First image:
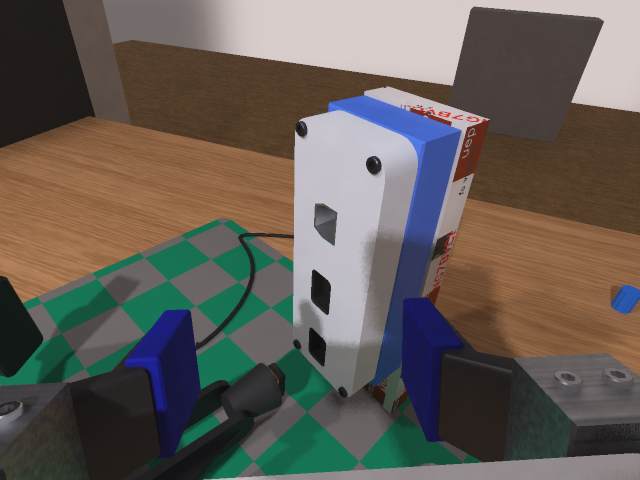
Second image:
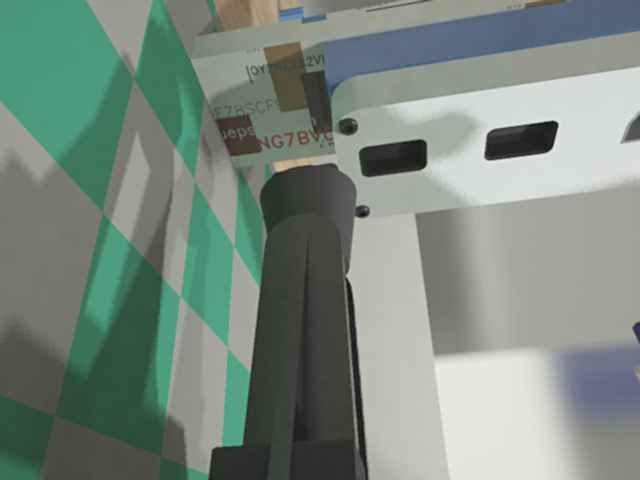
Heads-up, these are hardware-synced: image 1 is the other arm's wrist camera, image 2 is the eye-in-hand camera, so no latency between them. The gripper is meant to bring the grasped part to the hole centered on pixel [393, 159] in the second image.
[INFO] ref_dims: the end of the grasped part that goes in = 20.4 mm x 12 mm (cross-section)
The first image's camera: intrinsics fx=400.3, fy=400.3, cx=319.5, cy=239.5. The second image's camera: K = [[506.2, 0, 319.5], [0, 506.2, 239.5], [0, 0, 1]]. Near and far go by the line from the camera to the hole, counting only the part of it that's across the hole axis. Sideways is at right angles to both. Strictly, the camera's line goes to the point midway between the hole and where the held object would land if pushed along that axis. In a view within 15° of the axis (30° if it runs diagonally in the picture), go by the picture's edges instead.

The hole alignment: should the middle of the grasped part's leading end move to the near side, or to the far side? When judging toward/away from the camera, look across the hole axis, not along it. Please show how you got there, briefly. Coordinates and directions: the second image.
The second image: tip at (307, 180), hole at (393, 159)
The first image: tip at (279, 378), hole at (316, 347)
Let g be the gap along the axis, d the offset away from the second image's camera, and s the offset to the right in the second image
s ≈ -28.2 mm
In the second image it looks 1.7 mm out along the axis: 0.68 g + 0.72 d + 0.09 s = 1.7
In the first image it looks 28.5 mm out along the axis: 0.9 g - 0.2 d - 0.38 s = 28.5
Solving: g = 17.4 mm, d = -10.6 mm
=> Far side
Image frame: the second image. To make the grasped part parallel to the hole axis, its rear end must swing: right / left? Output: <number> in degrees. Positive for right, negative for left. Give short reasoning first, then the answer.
Tip at (307, 180)
10 mm back along its center line: (308, 204)
If it were straight, that would be at (307, 204)
The difference has a component of 1.3 px right
At about 3.37 px/mm, that's 1.3 / 3.37 = 0.4 mm
Its rear end leans asin(0.4 / 10) = 2° that way, so its tip points left
=> -2
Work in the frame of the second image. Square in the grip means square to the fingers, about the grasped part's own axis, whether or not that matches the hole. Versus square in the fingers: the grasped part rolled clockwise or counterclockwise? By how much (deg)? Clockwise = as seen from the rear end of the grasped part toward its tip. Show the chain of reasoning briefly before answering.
Across its tip, its midline runs from (276, 185) to (338, 175)
Square in the fingers, that would run from (276, 185) to (338, 175)
So it's rolled about 0°
=> 0 degrees
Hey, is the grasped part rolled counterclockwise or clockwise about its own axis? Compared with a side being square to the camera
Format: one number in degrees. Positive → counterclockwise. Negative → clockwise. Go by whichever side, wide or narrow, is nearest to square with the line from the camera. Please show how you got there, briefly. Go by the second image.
Across its tip, its midline runs from (276, 185) to (338, 175)
Square to the camera, that would run from (275, 182) to (338, 178)
So it's rolled about 8° counterclockwise
=> +8
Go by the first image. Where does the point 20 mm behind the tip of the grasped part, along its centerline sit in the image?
(250, 396)
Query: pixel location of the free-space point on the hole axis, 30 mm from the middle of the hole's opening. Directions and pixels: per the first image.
(272, 375)
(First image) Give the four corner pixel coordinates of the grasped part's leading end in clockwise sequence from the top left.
(274, 361), (285, 374), (284, 395), (273, 382)
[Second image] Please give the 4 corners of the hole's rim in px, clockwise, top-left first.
(360, 149), (424, 140), (424, 168), (364, 176)
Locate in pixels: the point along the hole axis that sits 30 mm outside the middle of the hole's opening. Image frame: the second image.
(404, 226)
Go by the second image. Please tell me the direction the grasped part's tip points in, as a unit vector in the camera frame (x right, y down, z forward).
[-0.06, -0.78, 0.63]
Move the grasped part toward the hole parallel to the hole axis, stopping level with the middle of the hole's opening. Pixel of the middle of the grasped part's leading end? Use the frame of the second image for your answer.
(307, 143)
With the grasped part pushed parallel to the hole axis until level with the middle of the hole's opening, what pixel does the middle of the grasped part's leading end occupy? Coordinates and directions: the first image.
(302, 363)
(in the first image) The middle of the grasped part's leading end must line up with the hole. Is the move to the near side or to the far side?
Near side
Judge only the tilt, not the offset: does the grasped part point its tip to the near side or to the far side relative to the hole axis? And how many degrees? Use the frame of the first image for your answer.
Far side, 2 degrees
